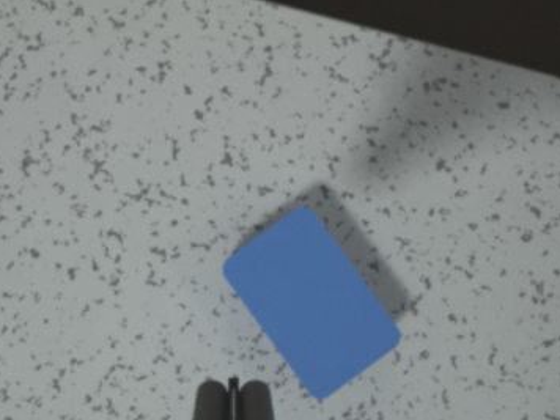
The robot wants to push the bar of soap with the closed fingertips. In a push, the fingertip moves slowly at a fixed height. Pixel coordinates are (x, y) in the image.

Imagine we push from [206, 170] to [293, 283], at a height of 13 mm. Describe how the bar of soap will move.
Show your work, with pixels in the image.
In the image, it goes mostly down.
The center of mass is at [308, 300].
The push's line passes through the center of mass.
Pushing down, through the center of mass, slides it with almost no turn.
Answer: It slides along with almost no turn.
